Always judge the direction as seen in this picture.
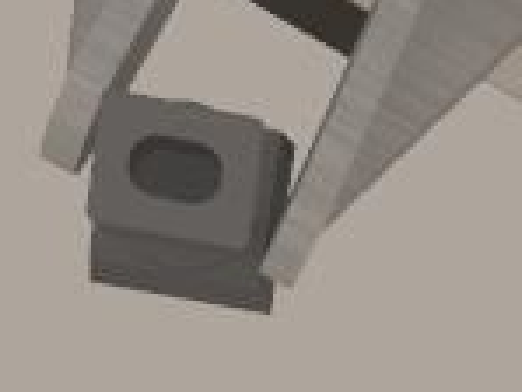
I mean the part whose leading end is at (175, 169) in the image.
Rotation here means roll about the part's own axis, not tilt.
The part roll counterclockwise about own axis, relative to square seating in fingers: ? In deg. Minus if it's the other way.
+16.9
